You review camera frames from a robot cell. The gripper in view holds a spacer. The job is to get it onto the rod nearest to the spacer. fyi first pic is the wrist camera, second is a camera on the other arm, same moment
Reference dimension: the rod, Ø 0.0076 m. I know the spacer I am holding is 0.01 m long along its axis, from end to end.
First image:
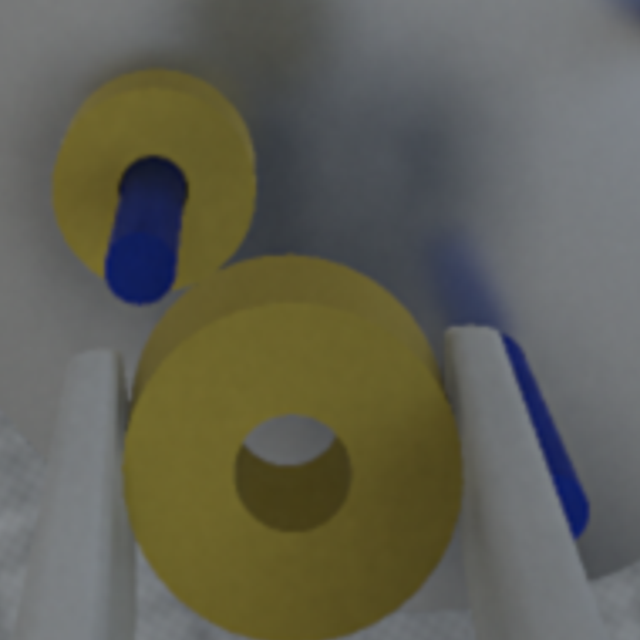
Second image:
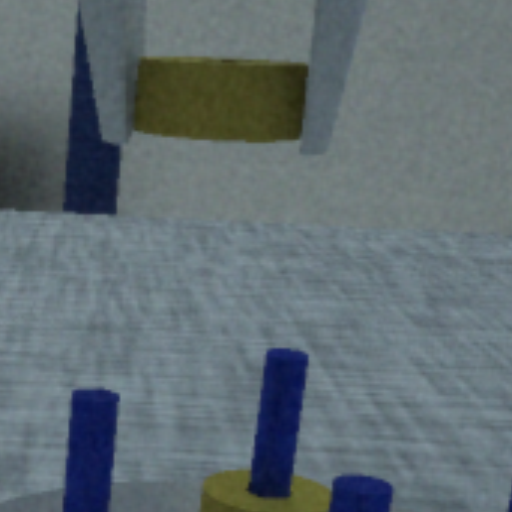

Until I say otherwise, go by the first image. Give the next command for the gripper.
Move the spacer 13.8 mm to the left and 4.4 mm further from the camera. Then slide it straight on.

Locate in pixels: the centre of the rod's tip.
[140, 269]

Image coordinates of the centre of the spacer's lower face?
[287, 410]

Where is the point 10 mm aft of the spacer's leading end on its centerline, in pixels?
[292, 471]

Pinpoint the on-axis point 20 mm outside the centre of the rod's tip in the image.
[127, 346]

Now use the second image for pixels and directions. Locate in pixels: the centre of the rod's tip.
[95, 394]

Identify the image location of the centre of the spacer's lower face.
[216, 133]

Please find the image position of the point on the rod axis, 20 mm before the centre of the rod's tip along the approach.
[105, 271]

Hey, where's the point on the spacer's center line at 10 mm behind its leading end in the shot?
[224, 63]

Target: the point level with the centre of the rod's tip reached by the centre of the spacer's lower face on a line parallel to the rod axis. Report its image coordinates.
[187, 400]

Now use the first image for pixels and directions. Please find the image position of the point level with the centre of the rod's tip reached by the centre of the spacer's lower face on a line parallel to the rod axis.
[274, 234]
